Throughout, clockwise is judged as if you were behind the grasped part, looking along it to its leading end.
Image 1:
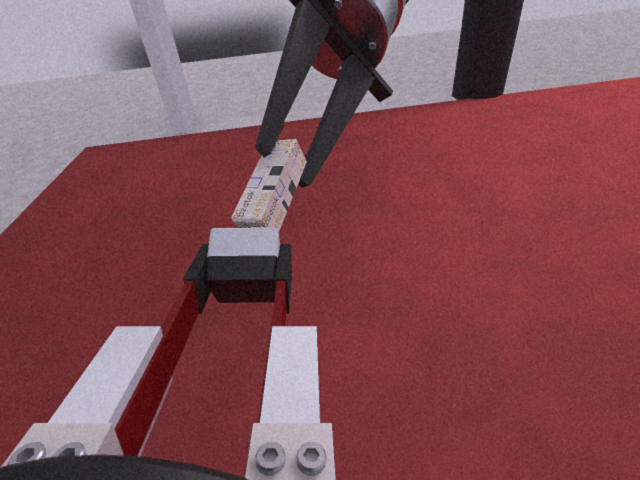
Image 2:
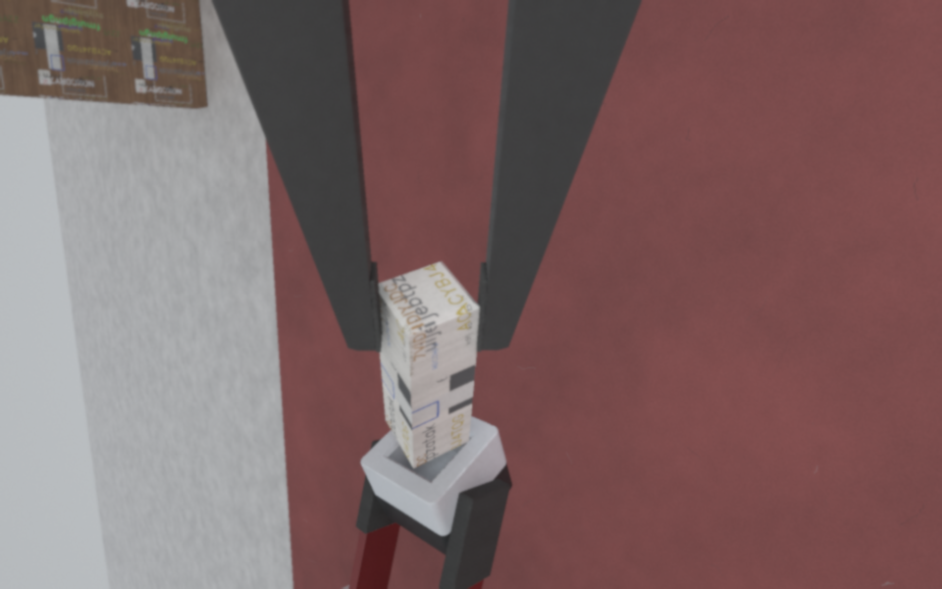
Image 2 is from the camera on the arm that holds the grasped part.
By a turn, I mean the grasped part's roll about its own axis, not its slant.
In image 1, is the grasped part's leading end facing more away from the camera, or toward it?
Toward

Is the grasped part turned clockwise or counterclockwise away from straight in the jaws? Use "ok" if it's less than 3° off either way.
Counterclockwise

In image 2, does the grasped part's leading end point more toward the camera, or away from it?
Away
